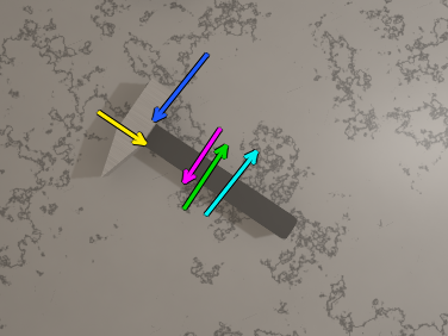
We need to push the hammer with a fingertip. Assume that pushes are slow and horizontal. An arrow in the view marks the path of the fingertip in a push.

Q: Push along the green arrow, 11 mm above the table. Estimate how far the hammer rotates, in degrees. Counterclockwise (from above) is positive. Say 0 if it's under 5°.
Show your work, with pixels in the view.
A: The push goes from (184, 208) to (225, 146).
In the view, it goes mostly up.
The center of mass is at (148, 129).
The push's line passes right of the center of mass.
Pushing up, right of the center of mass, turns it counterclockwise.
Answer: 38
